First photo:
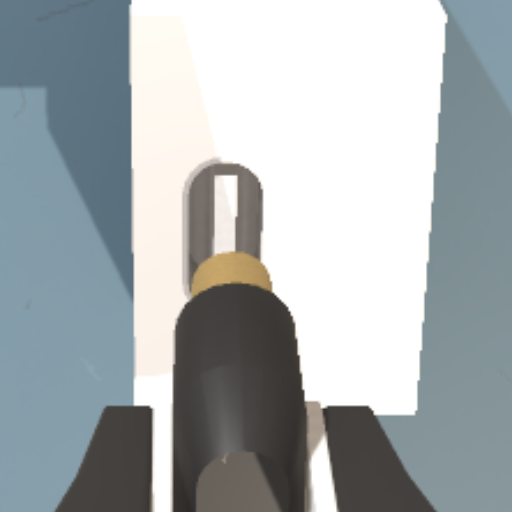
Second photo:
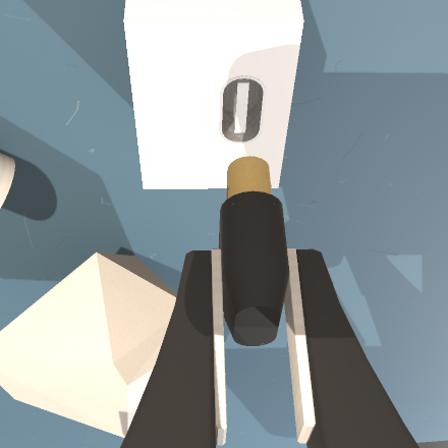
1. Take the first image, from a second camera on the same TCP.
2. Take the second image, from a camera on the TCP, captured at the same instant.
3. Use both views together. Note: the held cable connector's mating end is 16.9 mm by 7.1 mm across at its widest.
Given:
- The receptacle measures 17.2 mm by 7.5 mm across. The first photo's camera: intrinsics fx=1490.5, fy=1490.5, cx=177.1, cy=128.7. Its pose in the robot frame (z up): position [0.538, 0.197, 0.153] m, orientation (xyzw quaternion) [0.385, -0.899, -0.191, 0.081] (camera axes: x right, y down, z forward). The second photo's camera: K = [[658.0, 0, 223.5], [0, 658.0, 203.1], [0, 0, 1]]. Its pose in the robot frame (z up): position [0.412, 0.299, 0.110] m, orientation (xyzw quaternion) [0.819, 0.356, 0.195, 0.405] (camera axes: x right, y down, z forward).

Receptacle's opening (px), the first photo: [225, 239]
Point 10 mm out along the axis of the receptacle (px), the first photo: [228, 289]
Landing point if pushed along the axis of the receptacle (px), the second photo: [241, 112]
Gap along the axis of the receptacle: 1.81 cm
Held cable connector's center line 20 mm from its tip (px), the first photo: [238, 469]
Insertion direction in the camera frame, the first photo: [0.00, -0.41, 0.91]
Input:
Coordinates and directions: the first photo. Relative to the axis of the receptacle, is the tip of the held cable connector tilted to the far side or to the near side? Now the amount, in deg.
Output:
0°
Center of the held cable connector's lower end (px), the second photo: [246, 186]
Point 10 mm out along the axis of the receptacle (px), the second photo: [244, 151]
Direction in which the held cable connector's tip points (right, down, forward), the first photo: [0.00, -0.40, 0.92]
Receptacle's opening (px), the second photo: [241, 111]
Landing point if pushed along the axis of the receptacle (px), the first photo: [225, 238]
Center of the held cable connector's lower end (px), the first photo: [231, 333]
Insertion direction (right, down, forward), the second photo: [-0.03, -0.80, 0.60]
